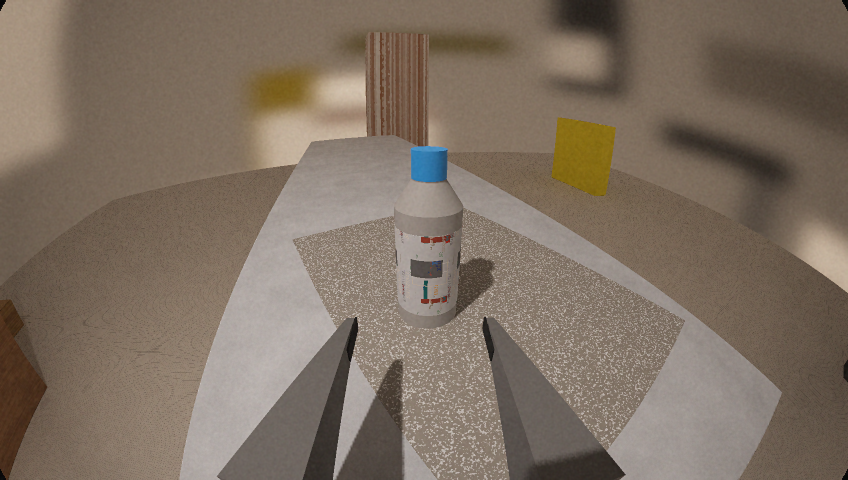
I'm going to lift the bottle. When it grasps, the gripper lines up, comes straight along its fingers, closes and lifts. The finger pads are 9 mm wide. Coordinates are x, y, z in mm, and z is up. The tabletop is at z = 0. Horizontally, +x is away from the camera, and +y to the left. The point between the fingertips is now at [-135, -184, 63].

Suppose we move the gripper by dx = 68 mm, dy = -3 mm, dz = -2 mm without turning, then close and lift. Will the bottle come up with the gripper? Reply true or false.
false

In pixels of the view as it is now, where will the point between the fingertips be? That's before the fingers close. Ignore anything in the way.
[424, 267]
